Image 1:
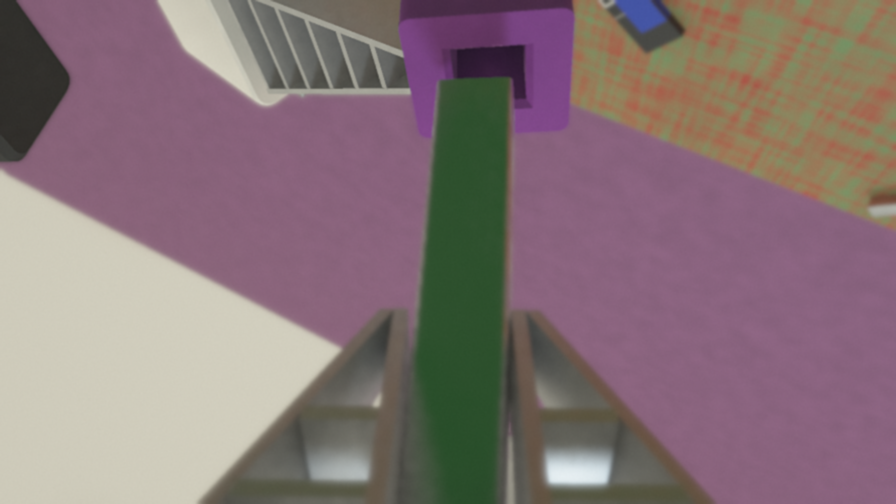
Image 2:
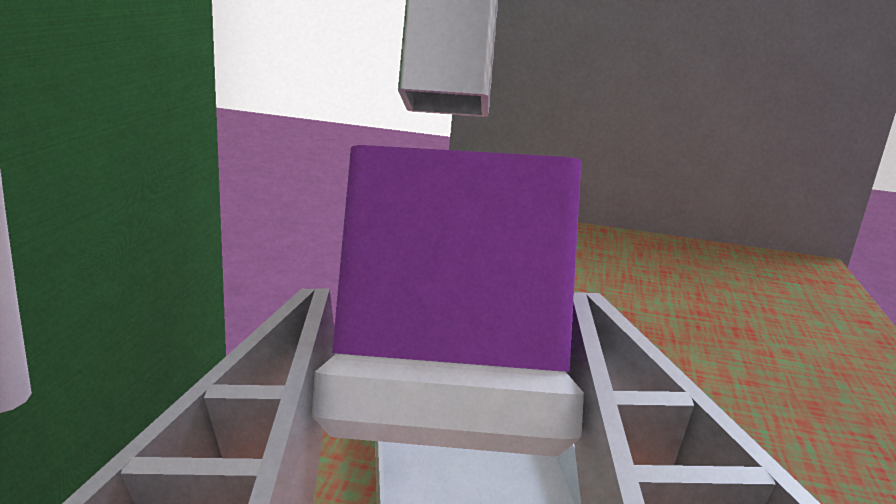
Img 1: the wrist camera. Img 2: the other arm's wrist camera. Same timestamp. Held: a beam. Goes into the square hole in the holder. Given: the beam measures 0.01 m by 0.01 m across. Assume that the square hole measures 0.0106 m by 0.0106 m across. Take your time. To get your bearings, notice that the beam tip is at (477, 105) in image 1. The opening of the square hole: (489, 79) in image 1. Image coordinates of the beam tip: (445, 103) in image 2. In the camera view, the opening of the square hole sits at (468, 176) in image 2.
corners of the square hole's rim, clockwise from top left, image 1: (449, 54), (525, 49), (526, 103), (456, 107)
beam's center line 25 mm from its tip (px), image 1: (468, 262)
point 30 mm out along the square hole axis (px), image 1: (493, 253)
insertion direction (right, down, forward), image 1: [0.02, -0.84, 0.54]
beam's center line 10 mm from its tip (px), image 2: (452, 18)
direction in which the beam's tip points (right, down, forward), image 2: [-0.09, 0.99, -0.05]
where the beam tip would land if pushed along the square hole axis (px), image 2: (439, 171)
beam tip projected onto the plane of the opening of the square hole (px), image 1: (476, 64)

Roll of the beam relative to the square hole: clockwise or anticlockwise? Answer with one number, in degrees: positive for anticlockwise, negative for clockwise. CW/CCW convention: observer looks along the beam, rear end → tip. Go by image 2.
0

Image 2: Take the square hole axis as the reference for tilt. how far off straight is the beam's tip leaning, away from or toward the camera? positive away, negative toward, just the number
+3°

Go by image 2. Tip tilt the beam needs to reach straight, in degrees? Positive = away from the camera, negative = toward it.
-3°

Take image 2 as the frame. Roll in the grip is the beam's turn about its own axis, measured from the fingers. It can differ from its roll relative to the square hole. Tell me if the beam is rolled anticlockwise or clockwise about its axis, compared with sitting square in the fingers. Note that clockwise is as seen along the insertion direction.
anticlockwise

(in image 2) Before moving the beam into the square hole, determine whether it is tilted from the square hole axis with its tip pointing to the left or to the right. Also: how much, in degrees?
left, 1°

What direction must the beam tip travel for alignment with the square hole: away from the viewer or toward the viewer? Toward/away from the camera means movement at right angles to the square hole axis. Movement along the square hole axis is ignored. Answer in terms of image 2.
away

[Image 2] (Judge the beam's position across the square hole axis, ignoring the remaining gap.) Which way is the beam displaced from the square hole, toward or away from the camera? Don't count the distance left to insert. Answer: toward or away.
toward

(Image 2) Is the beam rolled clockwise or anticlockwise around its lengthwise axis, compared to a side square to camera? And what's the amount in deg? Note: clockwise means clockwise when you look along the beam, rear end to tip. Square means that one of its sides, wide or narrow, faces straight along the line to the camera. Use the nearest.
clockwise, 5°
